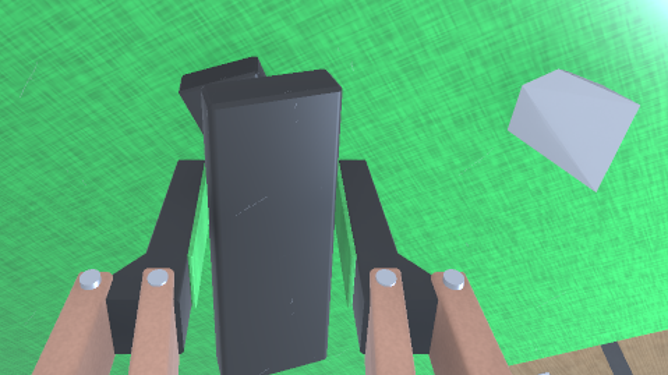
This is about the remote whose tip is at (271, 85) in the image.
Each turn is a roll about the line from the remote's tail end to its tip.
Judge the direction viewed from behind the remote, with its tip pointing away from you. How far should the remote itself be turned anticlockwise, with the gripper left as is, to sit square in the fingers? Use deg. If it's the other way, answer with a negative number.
16.4
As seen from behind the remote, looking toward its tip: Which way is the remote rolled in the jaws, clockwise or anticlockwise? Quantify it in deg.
clockwise, 16.4°
